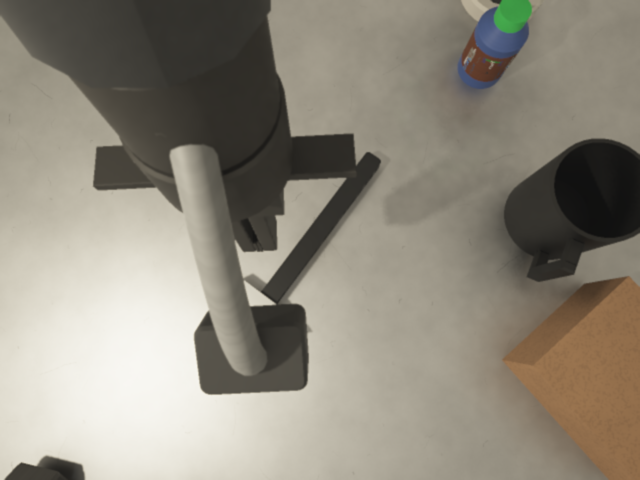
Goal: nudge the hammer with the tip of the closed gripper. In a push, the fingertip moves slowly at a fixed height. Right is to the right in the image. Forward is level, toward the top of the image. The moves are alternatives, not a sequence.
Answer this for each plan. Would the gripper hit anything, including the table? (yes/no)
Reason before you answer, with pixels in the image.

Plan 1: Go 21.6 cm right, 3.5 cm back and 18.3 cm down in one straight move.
Path of the gripper's tip: (260, 236) to (490, 302)
Height above the table: 15.4 cm to -2.9 cm
After 23.8 cm, a finger hits the table at (464, 284).
Answer: yes

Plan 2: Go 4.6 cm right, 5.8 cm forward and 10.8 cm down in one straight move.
Path of the gripper's tip: (260, 236) to (326, 196)
Height above the table: 15.4 cm to 4.5 cm
Nothing is in the way.
Answer: no

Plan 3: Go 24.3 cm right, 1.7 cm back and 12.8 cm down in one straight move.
Path of the gripper's tip: (260, 236) to (539, 279)
Height above the table: 15.4 cm to 2.5 cm
After 25.2 cm, a finger hits the mug at (543, 272).
Answer: yes
